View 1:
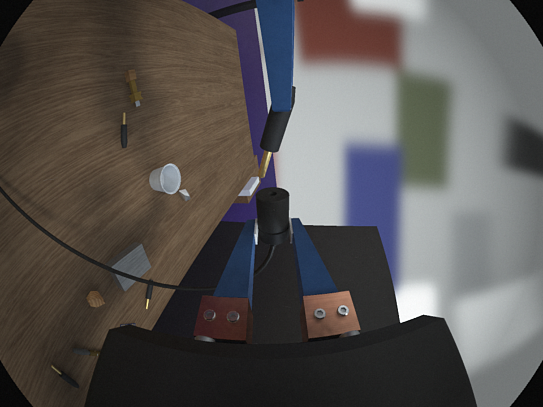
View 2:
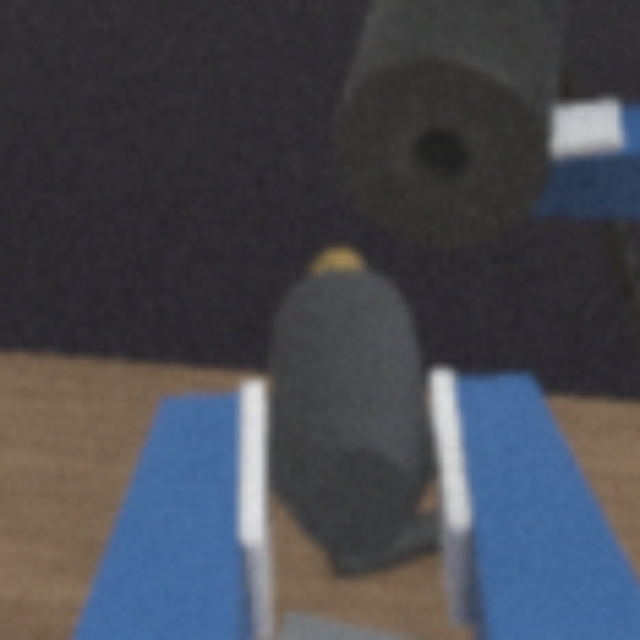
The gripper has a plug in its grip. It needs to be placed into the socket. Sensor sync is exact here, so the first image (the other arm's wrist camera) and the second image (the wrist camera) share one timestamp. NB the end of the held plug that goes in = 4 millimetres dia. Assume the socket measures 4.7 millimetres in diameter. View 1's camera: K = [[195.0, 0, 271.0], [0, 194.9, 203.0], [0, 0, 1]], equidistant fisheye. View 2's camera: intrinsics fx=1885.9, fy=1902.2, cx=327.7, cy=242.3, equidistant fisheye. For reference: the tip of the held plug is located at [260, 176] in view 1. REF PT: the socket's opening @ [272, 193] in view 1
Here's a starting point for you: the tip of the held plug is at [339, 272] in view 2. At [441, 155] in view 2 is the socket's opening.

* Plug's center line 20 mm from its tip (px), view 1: [270, 144]
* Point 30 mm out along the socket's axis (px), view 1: [270, 135]
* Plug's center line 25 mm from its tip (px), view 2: [345, 365]
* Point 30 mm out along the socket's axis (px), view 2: [396, 376]
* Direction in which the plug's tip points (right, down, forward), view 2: [-0.01, -0.23, 0.97]
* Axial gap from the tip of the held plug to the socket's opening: 6.5 mm
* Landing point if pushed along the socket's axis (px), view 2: [350, 229]
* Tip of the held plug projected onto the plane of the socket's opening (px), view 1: [261, 187]
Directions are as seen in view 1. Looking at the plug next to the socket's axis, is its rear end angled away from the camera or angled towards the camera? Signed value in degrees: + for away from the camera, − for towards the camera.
-13
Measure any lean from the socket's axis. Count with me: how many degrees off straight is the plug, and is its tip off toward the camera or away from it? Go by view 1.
13 degrees, away from the camera.
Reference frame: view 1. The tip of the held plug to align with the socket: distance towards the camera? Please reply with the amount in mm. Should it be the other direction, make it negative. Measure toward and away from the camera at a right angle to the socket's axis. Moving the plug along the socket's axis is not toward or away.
8.8
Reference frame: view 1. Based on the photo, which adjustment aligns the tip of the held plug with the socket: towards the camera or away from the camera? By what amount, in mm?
8.8 mm towards
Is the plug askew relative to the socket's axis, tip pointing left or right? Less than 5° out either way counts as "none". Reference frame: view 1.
Left
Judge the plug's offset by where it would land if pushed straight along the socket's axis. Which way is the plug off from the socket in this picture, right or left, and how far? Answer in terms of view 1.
Left, 5.8 mm
